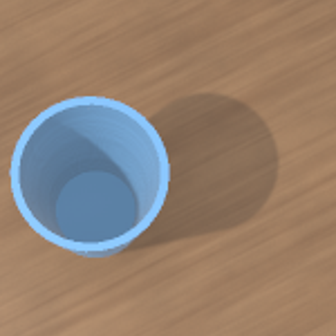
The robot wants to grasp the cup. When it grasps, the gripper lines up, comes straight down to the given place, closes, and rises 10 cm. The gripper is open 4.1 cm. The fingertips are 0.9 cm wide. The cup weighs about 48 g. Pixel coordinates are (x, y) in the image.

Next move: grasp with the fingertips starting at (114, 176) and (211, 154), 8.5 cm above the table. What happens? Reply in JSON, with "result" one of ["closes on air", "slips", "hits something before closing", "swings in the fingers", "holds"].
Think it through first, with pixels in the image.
Way in: clear.
Between the pads: nothing. They close 0.2 cm short of it.
Answer: {"result": "closes on air"}
